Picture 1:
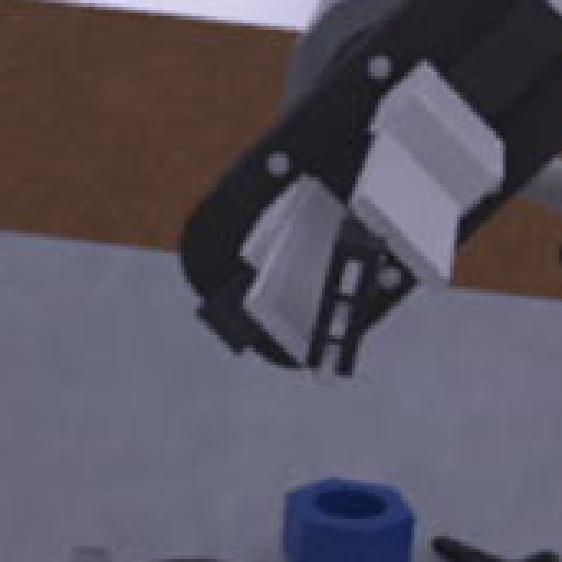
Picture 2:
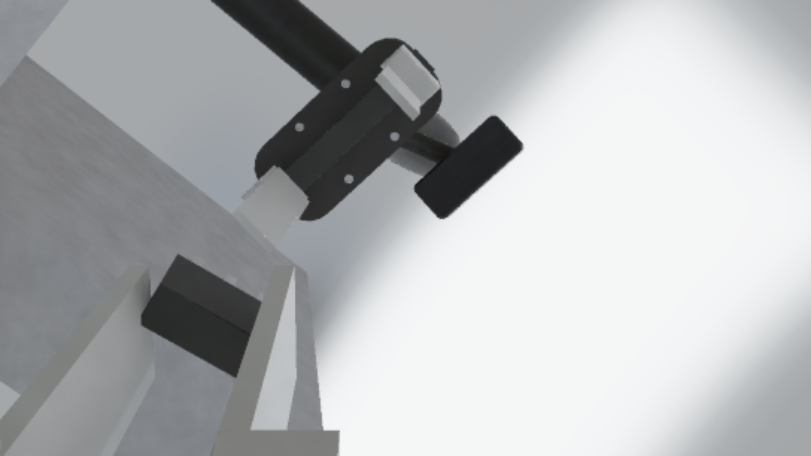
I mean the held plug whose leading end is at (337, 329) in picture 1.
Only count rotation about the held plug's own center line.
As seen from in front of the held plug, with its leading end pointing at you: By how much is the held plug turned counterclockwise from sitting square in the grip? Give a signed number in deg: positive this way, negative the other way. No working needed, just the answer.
32
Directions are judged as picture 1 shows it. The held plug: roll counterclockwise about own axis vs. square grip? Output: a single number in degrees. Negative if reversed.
32
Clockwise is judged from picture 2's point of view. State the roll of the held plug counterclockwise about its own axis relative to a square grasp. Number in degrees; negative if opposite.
-32
